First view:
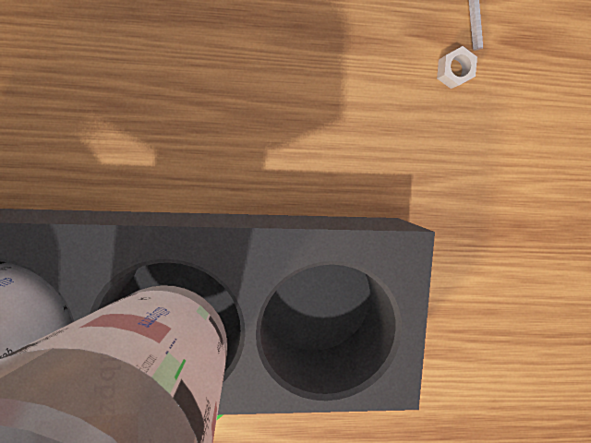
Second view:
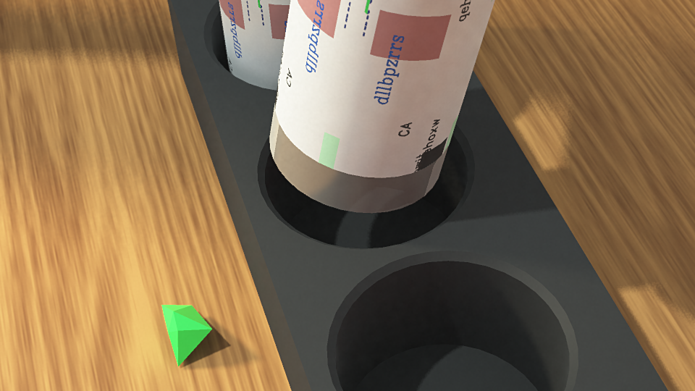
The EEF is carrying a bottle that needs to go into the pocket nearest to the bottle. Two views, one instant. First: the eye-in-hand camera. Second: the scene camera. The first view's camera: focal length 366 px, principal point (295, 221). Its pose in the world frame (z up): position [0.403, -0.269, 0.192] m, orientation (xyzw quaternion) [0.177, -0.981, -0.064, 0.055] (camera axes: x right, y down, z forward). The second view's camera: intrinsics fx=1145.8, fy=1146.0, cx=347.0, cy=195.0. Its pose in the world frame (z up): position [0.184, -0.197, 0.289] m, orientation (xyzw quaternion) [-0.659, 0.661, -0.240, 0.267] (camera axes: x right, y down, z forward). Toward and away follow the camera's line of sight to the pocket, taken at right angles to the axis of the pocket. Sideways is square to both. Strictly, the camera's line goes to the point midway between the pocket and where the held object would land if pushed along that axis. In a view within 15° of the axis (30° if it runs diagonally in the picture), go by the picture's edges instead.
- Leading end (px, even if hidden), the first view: (163, 348)
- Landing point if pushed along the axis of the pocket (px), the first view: (167, 340)
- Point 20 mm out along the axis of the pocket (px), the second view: (364, 116)
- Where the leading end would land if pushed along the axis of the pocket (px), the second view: (355, 167)
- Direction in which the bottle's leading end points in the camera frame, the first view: [-0.14, 0.05, 0.99]
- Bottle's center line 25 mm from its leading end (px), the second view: (370, 88)

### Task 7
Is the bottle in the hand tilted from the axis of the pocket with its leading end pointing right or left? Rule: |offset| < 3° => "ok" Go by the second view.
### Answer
Left

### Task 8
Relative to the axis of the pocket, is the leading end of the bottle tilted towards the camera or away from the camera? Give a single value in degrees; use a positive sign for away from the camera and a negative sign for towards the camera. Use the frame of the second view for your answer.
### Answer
-1

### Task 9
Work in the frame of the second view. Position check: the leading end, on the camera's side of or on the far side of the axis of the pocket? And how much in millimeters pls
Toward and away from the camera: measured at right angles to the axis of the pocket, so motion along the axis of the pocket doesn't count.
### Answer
0.8 mm to the camera's side

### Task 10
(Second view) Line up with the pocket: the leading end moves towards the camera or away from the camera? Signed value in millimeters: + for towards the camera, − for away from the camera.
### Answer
-0.8
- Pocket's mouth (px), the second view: (365, 165)
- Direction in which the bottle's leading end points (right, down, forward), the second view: [-0.16, 0.67, 0.72]

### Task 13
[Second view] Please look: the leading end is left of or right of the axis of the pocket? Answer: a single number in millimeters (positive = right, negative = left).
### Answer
-2.9
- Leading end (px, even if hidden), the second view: (355, 152)
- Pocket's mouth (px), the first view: (167, 333)
